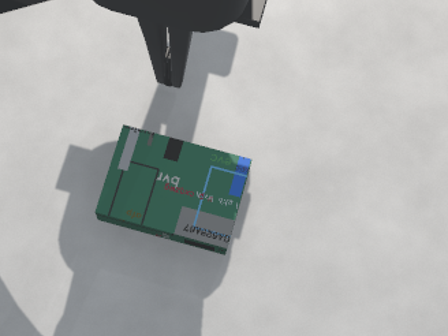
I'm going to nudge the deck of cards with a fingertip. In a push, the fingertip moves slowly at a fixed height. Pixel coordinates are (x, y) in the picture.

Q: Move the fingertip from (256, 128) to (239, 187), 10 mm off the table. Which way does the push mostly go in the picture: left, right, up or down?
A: down

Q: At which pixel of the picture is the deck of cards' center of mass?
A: (174, 189)

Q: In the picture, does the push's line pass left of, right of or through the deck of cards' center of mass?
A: Right of it

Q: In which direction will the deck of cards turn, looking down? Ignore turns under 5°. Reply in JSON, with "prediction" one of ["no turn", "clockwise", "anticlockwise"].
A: {"prediction": "clockwise"}
